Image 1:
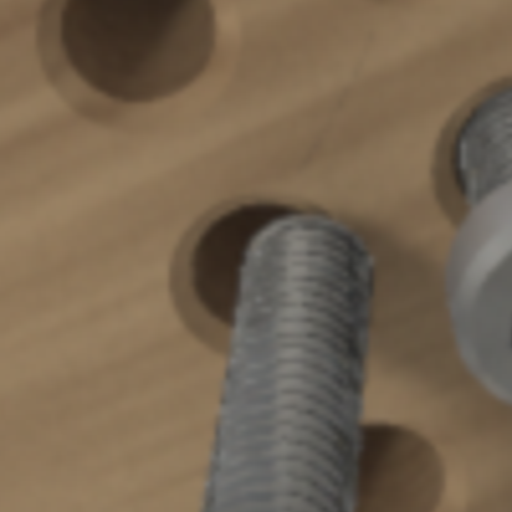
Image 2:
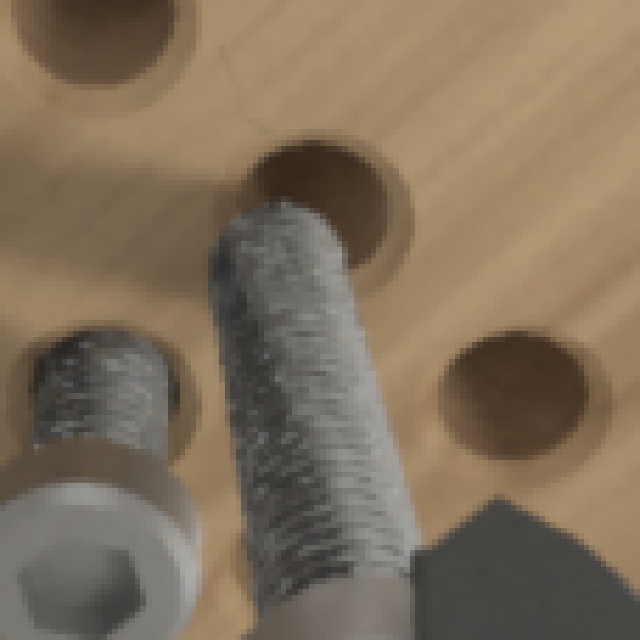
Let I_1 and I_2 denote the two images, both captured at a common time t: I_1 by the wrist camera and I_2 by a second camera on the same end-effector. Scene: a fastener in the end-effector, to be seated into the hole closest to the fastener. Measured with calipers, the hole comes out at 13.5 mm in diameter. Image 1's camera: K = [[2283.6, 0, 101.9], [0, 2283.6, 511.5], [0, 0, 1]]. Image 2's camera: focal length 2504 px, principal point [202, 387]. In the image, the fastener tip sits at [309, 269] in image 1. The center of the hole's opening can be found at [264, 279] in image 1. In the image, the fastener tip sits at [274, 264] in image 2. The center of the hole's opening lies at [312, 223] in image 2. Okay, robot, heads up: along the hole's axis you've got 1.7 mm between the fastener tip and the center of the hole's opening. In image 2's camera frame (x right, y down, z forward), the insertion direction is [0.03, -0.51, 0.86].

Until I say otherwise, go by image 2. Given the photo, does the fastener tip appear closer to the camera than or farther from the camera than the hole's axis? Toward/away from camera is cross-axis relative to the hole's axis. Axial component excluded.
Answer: Farther
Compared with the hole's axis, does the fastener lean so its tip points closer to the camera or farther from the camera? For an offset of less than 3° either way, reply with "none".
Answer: Farther
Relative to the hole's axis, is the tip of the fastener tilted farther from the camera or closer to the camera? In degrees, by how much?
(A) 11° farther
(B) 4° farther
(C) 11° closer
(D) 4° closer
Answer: B
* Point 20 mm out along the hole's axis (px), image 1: [270, 390]
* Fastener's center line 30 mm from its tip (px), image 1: [284, 456]
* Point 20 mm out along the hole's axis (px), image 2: [314, 339]
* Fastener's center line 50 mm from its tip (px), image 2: [336, 562]
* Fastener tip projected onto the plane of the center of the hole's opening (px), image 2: [274, 255]
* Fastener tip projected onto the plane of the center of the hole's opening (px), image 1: [308, 260]
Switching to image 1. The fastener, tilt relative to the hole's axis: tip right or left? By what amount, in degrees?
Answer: Right, 6°
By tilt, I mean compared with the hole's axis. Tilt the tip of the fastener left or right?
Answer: Left
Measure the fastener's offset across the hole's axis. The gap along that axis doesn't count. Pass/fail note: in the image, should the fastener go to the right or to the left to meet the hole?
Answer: To the left
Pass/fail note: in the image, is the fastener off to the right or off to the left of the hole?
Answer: Off to the right
